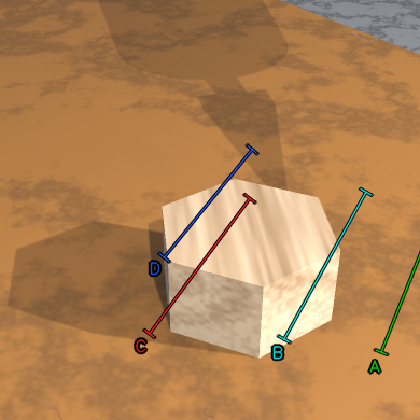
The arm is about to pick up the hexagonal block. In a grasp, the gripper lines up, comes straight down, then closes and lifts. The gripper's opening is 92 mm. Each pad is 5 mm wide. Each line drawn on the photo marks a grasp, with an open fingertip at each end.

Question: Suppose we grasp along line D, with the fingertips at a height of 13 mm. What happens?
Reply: A finger hits the hexagonal block on the way in.
